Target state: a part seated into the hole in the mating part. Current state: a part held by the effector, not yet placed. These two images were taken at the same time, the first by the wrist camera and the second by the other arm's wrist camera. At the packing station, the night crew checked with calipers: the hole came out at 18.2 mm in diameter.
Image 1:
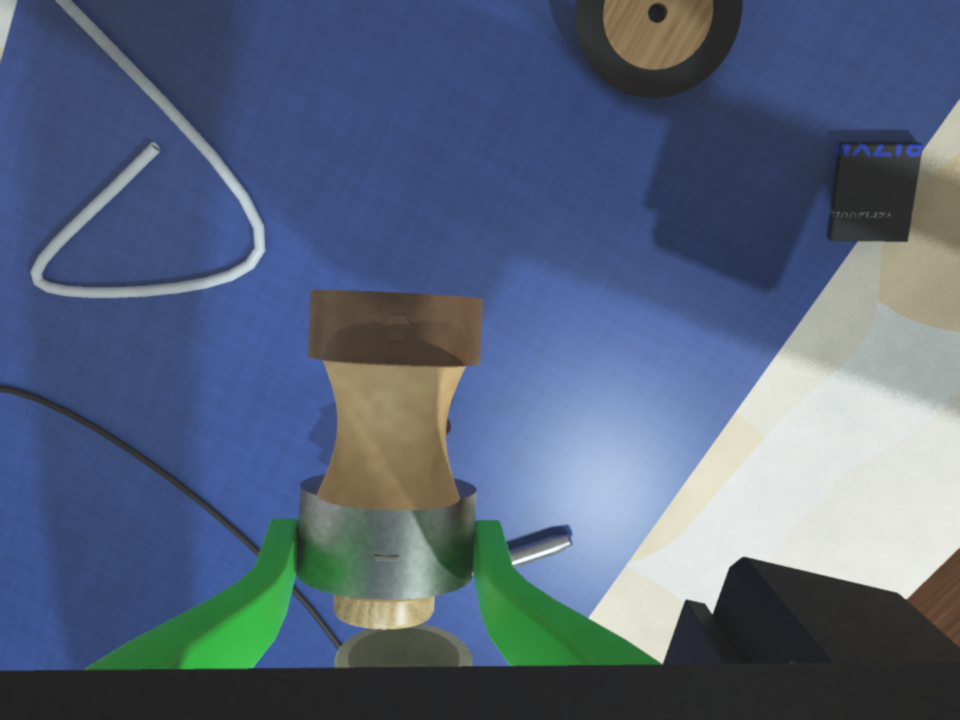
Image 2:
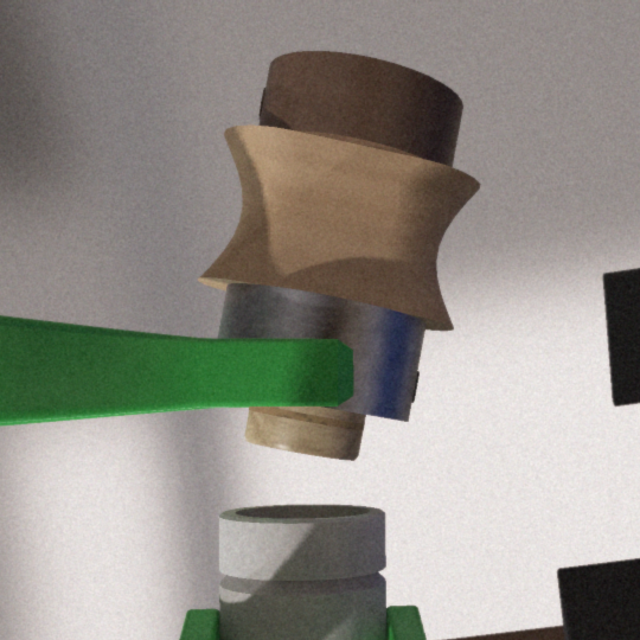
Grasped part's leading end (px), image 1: [383, 612]
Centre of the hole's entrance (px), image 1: [404, 657]
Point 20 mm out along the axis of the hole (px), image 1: [407, 543]
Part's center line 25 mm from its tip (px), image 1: [390, 457]
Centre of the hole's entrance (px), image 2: [303, 511]
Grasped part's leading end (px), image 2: [301, 450]
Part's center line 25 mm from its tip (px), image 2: [333, 273]
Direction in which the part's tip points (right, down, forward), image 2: [-0.18, 0.98, 0.01]
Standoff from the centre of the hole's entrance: 8.1 mm
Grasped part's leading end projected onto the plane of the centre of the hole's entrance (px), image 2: [301, 509]
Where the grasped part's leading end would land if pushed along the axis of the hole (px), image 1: [382, 657]
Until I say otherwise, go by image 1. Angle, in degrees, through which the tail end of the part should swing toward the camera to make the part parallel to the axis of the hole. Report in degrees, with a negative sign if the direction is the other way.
10.6
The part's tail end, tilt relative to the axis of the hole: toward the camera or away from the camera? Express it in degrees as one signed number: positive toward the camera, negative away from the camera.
-10.6
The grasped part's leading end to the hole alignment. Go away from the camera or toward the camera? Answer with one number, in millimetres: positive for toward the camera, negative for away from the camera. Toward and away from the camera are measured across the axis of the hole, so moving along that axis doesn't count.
-0.2
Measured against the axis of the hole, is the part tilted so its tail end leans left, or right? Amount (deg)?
0.8° right
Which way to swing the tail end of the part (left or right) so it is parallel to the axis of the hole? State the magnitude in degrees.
0.8° left
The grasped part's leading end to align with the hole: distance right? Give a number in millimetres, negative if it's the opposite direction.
3.5
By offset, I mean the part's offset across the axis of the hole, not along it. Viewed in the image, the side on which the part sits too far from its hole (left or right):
Left
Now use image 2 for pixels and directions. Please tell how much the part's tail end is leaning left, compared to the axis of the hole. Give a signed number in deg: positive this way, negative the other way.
-10.6
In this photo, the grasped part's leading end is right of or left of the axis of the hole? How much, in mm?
0.2 mm left
